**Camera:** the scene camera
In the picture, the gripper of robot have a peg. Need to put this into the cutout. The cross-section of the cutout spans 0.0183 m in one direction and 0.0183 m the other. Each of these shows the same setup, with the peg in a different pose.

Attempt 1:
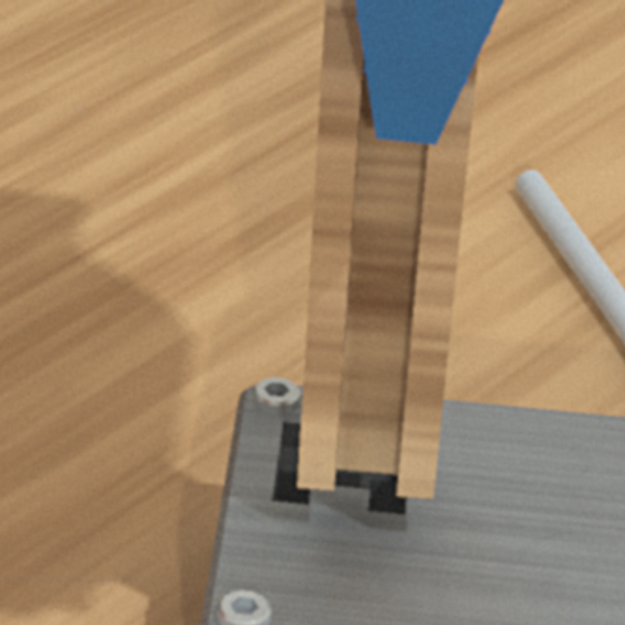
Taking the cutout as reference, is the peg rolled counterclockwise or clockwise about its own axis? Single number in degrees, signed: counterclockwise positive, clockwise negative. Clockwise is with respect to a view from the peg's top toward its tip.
0
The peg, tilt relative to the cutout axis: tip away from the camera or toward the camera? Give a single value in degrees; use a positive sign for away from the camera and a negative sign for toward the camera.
0
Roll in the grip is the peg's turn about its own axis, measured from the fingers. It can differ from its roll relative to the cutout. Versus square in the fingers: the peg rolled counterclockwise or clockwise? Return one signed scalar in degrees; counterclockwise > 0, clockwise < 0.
0
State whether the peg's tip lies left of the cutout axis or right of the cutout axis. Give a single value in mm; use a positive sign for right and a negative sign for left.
3.4
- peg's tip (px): (368, 456)

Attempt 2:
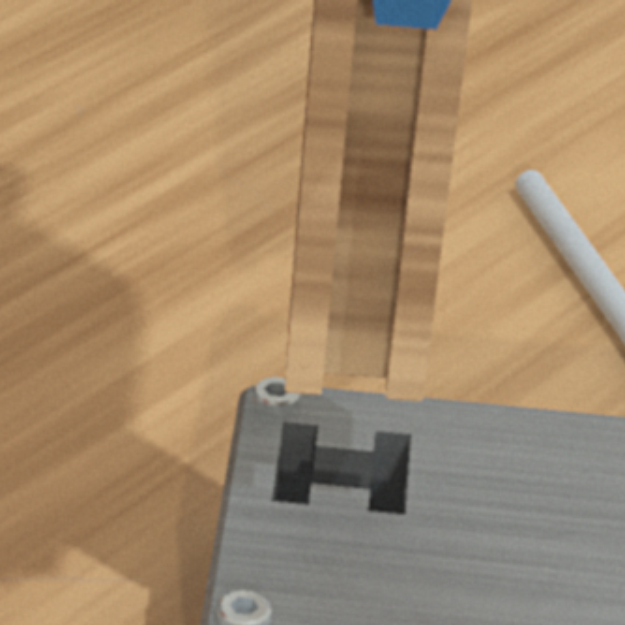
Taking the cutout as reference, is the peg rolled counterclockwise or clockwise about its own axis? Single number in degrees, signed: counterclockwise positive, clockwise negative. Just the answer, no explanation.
3
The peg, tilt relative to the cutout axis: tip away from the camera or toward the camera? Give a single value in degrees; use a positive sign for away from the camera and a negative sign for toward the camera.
0
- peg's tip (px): (353, 361)

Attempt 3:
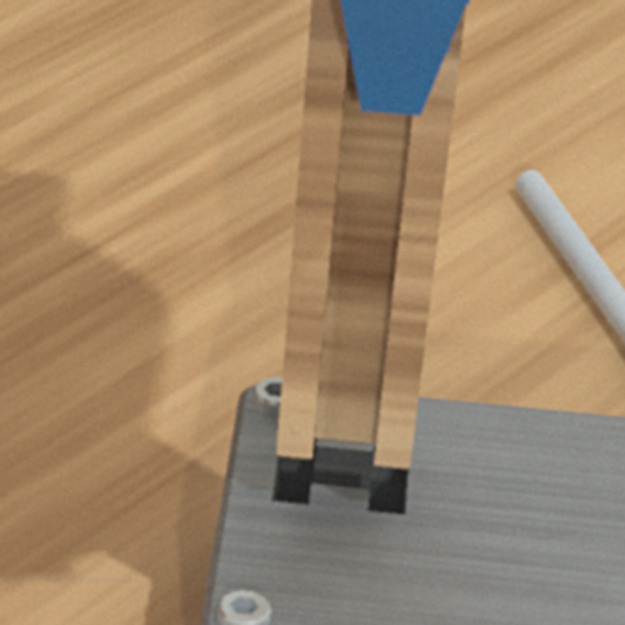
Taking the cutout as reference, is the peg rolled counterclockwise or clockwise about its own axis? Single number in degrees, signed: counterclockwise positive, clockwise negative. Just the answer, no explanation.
0
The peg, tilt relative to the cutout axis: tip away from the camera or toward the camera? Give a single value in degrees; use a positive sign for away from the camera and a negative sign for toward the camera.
0
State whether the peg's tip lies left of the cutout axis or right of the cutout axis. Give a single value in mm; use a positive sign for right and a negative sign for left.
0.0
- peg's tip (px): (346, 426)

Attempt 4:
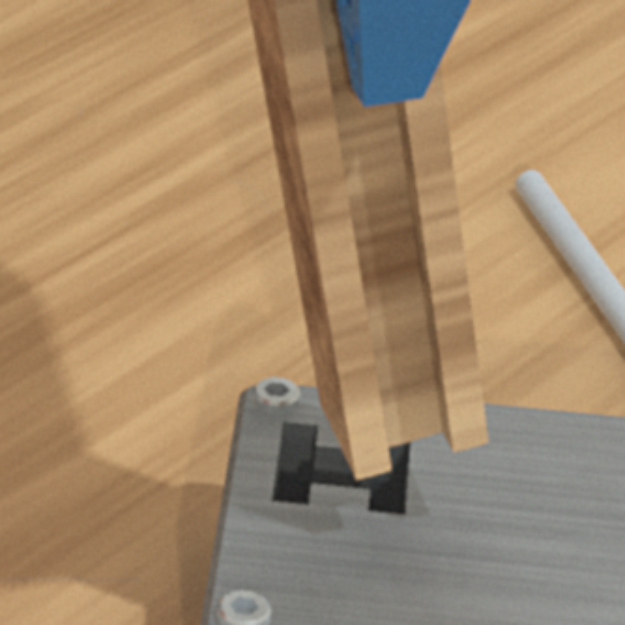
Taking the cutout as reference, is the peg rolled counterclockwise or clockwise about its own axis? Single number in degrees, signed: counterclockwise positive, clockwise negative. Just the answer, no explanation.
20
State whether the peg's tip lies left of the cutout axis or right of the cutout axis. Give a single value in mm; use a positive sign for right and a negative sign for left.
7.5
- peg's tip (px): (403, 427)

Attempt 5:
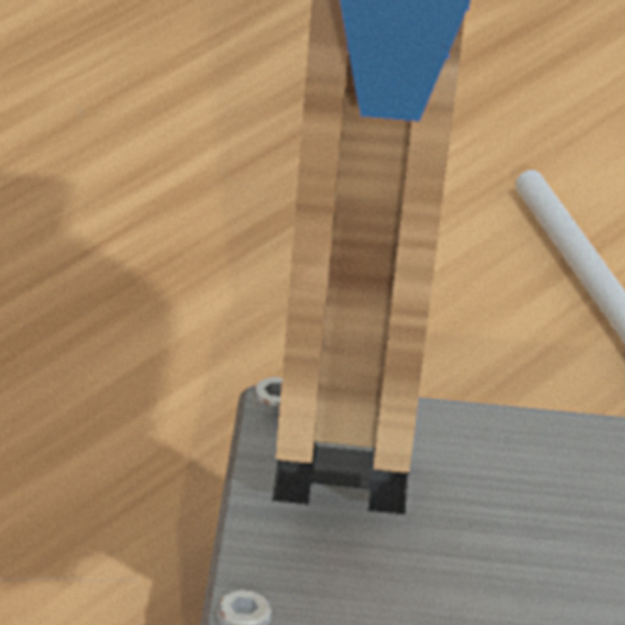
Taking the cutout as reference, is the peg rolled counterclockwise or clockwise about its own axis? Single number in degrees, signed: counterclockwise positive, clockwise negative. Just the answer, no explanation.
0
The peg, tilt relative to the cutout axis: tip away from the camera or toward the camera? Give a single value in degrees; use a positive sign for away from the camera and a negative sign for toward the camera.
0
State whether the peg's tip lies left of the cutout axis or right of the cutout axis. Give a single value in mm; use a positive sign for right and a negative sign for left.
0.0
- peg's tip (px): (346, 429)

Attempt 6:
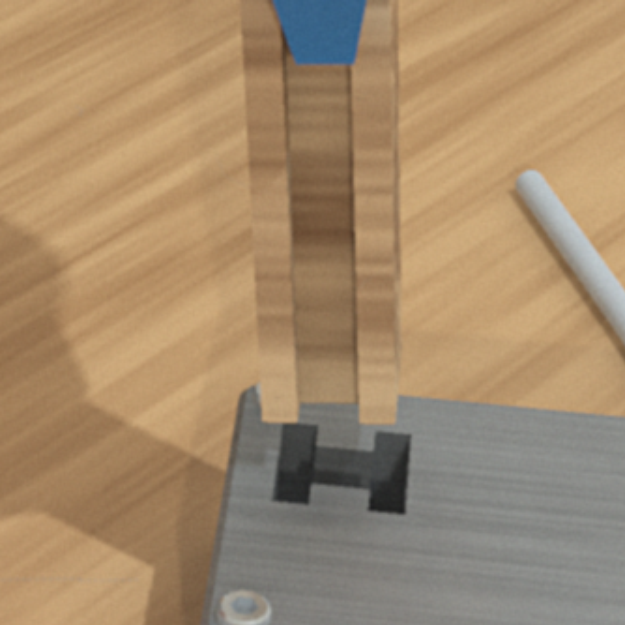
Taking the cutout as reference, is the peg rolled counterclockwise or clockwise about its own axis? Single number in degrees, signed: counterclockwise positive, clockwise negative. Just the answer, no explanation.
0
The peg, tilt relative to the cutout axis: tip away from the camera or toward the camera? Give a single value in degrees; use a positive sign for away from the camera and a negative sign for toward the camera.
-1
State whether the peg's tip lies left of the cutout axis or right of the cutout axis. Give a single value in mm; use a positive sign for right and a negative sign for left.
-2.3
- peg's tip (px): (333, 389)

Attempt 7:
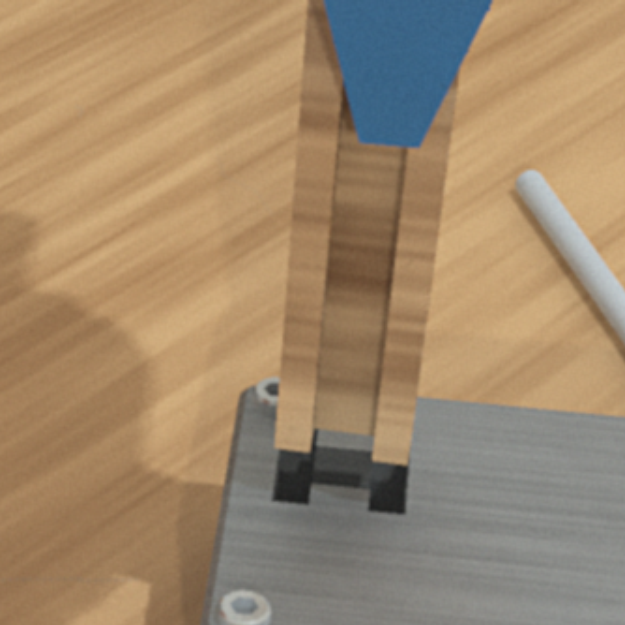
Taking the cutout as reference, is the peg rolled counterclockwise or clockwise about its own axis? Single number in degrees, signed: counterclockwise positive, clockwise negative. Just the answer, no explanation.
-2
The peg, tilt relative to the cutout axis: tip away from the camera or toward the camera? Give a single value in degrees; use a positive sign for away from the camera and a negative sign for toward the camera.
7
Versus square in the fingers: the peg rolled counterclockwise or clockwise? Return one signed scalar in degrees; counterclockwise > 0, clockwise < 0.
-2
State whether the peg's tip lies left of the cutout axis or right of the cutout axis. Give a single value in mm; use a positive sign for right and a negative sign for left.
0.0
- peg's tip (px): (347, 415)

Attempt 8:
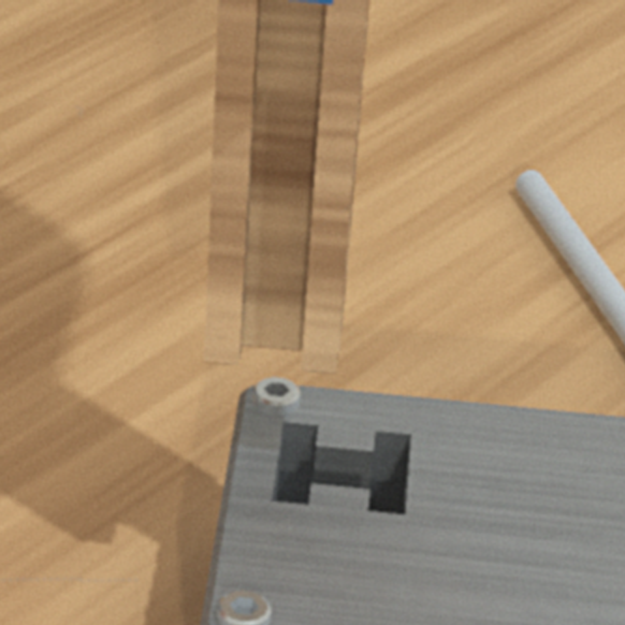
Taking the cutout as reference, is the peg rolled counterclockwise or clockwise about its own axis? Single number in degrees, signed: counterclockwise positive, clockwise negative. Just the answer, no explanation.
0
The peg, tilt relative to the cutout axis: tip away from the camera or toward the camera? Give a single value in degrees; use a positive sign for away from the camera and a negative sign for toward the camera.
-1
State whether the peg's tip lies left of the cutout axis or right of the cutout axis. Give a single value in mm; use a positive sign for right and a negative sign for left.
-10.9
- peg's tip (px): (275, 335)
